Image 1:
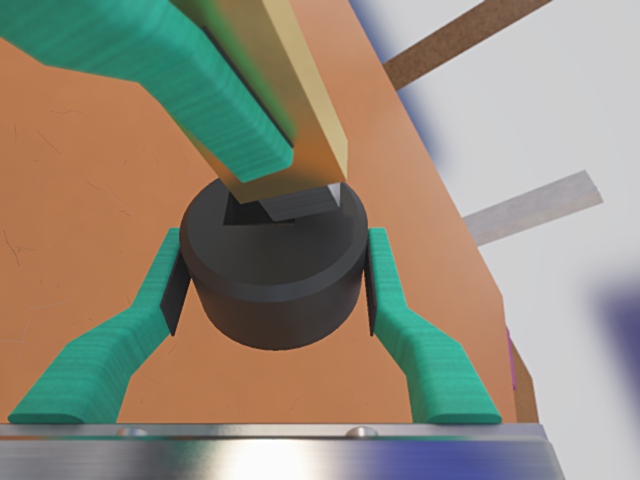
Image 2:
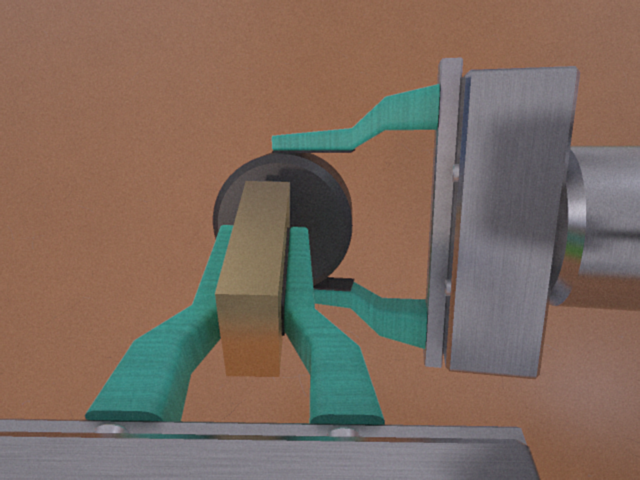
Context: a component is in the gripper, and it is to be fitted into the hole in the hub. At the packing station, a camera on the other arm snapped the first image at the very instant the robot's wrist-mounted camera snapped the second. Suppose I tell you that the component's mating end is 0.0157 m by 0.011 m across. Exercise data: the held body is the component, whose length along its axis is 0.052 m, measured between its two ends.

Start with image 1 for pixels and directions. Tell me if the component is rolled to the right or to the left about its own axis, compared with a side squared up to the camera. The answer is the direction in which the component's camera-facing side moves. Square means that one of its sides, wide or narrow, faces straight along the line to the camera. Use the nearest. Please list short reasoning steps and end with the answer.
Across its tip, its midline runs from [278, 203] to [339, 191]
Square to the camera, that would run from [280, 214] to [336, 180]
So it's rolled about 27° to the left
Answer: left
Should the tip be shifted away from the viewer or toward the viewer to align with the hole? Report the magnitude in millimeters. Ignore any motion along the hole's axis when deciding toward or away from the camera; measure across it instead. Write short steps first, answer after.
Image 1: tip at [308, 197], hole at [260, 207]
Image 2: tip at [271, 203], hole at [273, 237]
Let g be the gap along the axis, d the offset away from image 1's camera, and s the offset to the right in image 1
s ≈ 11.2 mm
In image 1 it looks 0.7 mm out along the axis: 0.71 g + 0.71 d - 0.05 s = 0.7
In image 2 it looks -5.9 mm across the axis (right is positive): -0.75 d - 0.66 s = -5.9
Solving: g = 3.8 mm, d = -2.0 mm
Answer: 2.0 mm away
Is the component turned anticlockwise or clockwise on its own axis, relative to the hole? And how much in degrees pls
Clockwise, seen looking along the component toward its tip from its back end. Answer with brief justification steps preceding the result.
Across its tip, its midline runs from [278, 203] to [339, 191]
Matched to the hole, that would run from [278, 205] to [339, 189]
So it's rolled about 4° clockwise
Answer: 4° clockwise
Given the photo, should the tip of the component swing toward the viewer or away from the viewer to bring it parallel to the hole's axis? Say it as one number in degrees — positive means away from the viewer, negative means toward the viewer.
-2
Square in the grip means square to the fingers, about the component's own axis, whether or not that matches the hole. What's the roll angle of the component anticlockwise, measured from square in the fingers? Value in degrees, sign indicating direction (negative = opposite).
0
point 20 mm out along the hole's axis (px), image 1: [250, 137]
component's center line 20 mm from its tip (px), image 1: [270, 133]
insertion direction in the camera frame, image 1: [0.00, 0.64, 0.76]
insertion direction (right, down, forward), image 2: [0.07, -0.26, 0.96]
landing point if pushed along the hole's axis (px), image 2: [273, 201]
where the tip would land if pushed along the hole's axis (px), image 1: [308, 209]
